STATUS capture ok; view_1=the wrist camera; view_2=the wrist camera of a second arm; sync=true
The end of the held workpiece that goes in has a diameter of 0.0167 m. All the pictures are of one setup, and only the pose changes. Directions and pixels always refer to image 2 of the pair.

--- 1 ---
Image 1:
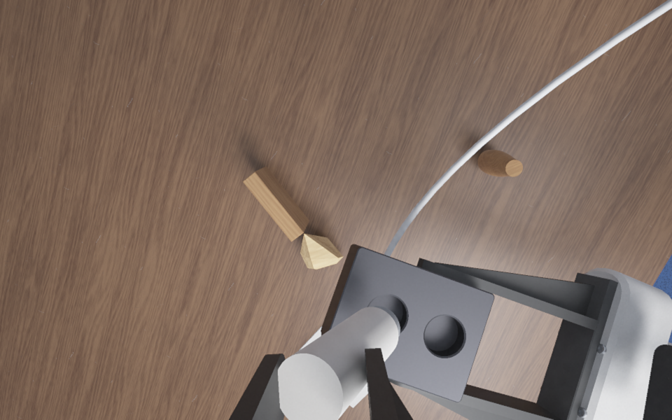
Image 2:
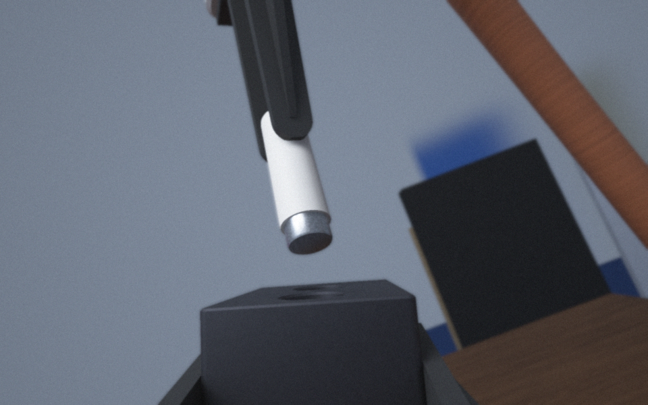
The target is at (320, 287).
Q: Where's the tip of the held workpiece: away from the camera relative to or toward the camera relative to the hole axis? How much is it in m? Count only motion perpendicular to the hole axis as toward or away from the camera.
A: Away, 0.0052 m
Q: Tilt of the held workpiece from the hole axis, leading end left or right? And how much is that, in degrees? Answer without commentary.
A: Right, 8.5°
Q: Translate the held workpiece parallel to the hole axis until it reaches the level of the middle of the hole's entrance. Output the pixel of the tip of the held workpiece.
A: (313, 286)
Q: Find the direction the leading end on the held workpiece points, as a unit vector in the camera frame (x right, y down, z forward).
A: [0.22, 0.81, -0.54]

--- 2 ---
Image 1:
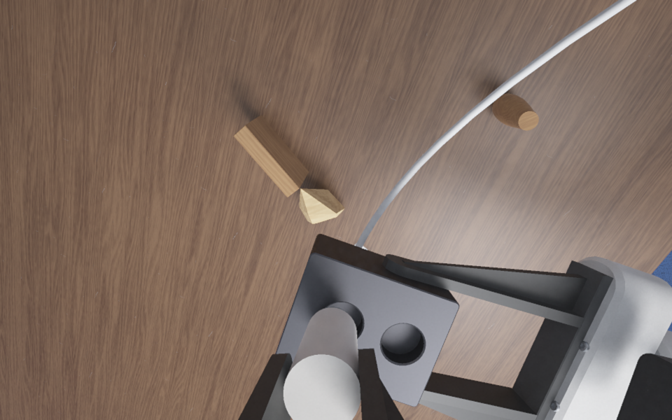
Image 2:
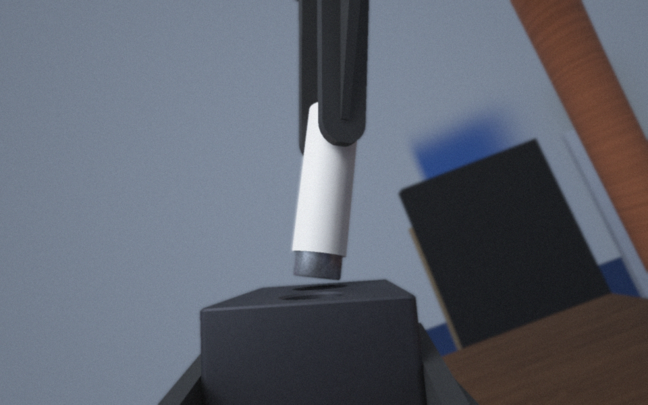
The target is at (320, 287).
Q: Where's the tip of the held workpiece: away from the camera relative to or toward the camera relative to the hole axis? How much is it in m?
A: Away, 0.0034 m
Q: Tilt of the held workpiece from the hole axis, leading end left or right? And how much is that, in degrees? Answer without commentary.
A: Left, 10.2°
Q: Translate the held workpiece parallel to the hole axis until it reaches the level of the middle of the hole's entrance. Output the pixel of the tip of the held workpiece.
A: (317, 286)
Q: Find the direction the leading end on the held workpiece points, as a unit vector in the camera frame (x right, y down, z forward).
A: [-0.11, 0.97, -0.20]

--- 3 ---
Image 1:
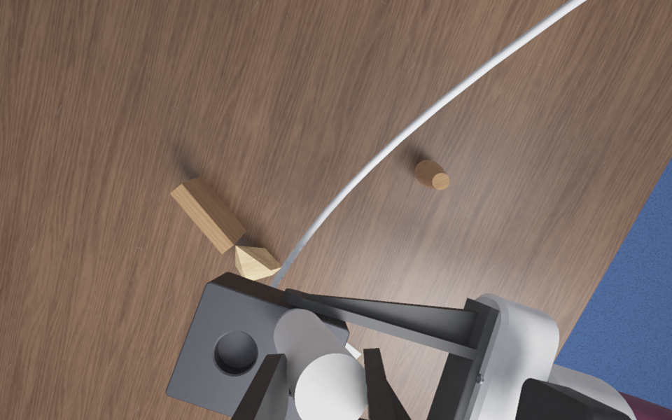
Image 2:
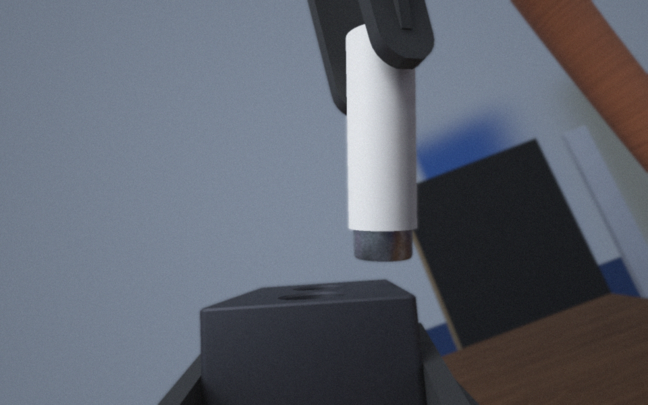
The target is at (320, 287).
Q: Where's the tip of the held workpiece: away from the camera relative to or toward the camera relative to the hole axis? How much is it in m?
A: Toward, 0.0199 m
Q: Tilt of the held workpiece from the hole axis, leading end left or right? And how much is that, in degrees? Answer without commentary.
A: Left, 3.6°
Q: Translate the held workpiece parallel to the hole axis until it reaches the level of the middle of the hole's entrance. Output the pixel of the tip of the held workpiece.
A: (385, 288)
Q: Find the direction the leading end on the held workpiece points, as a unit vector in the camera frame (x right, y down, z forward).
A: [0.02, 1.00, 0.03]

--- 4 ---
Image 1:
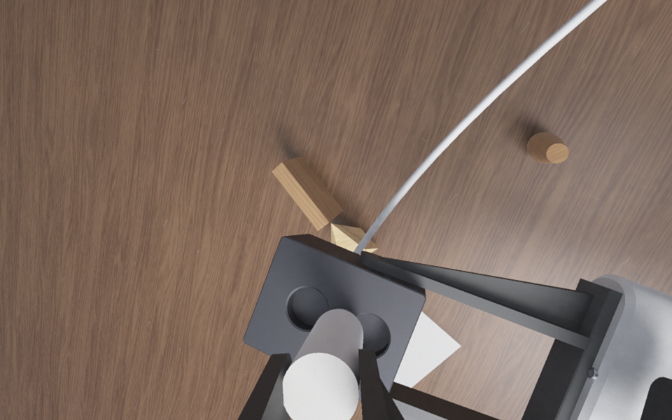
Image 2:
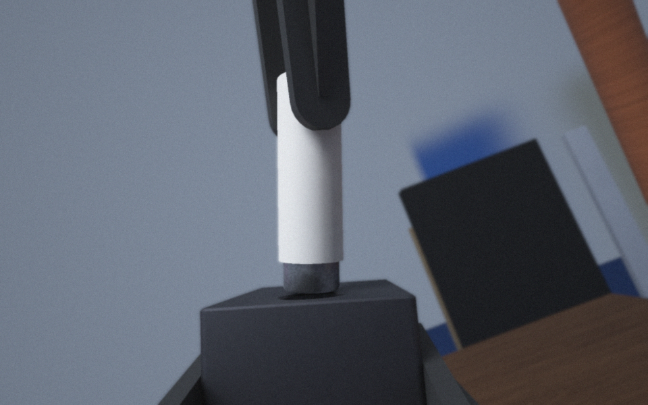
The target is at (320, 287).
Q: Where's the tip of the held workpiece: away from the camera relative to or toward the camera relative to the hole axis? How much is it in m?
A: Toward, 0.0157 m
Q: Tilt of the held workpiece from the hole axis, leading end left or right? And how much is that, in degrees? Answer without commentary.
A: Left, 3.0°
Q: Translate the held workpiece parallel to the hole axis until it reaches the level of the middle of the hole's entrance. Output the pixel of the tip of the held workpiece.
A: (311, 291)
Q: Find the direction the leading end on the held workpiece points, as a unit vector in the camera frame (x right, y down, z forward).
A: [0.01, 1.00, -0.04]
